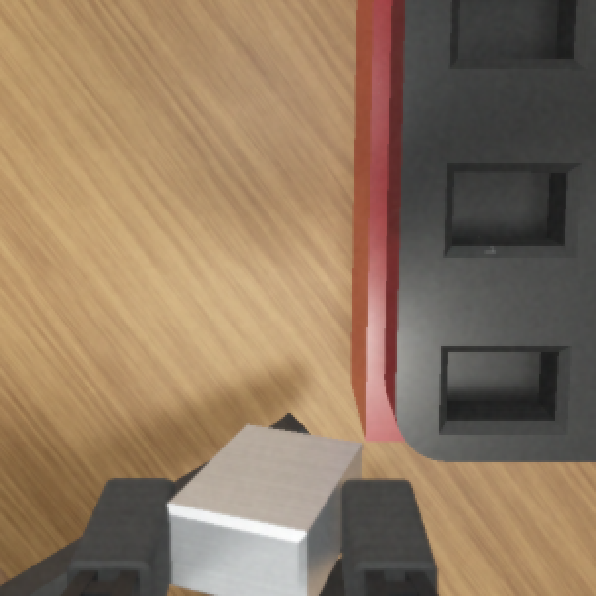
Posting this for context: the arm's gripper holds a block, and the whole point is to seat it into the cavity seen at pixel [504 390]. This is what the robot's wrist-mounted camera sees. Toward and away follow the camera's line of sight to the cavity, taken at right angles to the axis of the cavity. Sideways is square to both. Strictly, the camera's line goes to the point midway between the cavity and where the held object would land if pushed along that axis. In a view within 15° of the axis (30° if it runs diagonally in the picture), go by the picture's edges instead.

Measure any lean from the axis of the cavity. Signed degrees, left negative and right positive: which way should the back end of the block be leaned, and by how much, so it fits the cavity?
+20°
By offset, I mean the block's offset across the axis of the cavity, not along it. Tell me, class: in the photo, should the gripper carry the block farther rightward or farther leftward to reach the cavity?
It should carry it farther rightward.
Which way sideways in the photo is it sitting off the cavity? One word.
left
